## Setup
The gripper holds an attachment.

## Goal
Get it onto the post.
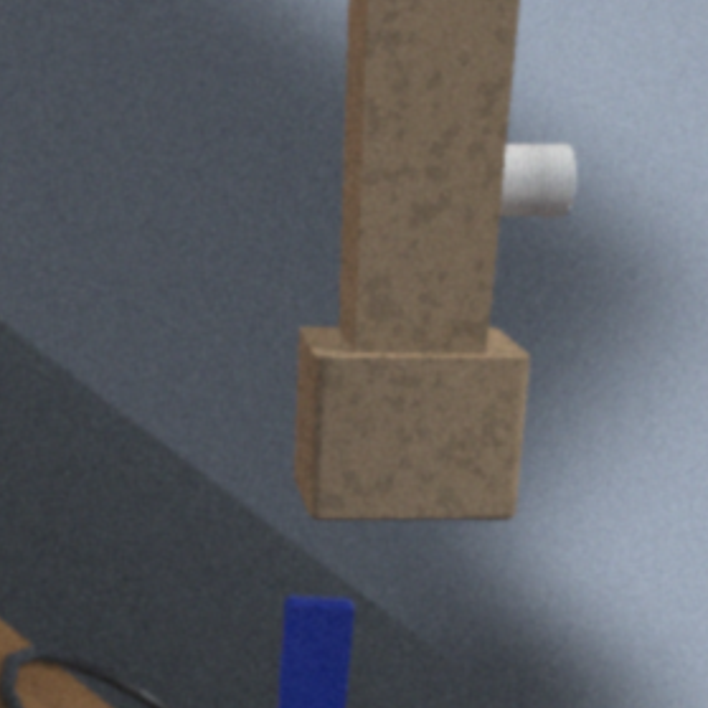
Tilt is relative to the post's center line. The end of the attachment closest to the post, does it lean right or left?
It leans right.
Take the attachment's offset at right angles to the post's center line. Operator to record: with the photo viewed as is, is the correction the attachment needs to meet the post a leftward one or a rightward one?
Leftward
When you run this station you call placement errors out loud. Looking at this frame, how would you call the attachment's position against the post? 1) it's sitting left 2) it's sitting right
2
